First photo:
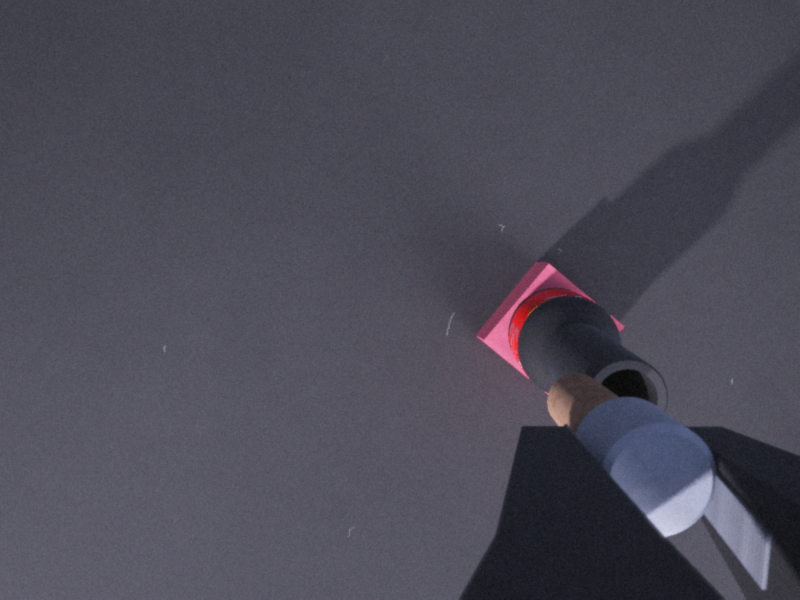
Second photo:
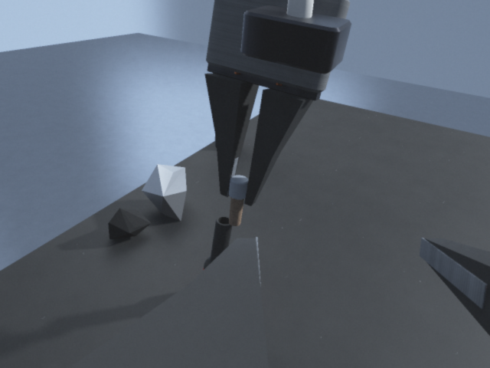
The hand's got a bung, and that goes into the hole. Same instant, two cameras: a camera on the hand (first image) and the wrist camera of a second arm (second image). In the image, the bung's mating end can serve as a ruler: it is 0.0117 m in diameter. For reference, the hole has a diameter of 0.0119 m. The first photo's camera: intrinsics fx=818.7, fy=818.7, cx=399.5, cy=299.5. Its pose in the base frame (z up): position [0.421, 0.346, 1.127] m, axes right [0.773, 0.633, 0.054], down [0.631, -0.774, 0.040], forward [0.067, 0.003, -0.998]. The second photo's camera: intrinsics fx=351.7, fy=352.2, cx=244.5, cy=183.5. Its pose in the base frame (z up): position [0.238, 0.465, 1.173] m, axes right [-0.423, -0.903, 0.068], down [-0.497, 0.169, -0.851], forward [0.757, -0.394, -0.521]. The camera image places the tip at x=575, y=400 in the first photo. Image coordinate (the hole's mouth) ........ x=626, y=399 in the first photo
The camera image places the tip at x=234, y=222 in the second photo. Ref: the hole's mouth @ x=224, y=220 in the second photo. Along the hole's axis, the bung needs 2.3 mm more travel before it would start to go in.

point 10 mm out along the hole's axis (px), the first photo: x=641, y=412
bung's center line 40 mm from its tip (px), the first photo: x=647, y=470
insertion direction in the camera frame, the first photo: [0.01, -0.12, 0.99]
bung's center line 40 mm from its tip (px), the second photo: x=239, y=184
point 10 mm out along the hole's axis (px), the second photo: x=225, y=211
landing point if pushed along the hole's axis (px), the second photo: x=234, y=224
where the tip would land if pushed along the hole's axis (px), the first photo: x=573, y=398
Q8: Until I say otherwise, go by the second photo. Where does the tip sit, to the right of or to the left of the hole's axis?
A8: right
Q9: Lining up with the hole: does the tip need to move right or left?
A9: left
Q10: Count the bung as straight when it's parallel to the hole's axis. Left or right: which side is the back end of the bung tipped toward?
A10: Left
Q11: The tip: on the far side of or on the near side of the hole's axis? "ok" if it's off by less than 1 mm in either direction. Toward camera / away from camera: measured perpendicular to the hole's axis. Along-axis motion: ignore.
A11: near side
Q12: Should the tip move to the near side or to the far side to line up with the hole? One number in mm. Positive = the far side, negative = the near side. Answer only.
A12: 4
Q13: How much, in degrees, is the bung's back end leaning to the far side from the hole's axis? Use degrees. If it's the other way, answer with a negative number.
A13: 1
